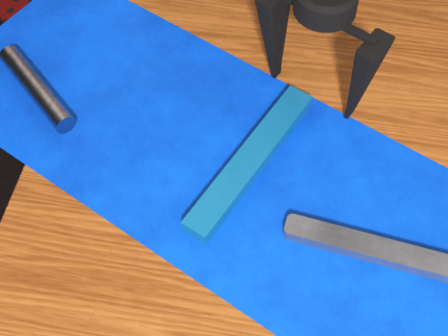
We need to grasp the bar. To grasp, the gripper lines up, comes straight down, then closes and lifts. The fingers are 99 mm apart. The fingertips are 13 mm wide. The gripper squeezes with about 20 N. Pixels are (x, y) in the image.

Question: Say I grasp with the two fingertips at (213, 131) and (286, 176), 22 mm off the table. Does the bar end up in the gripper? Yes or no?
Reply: No
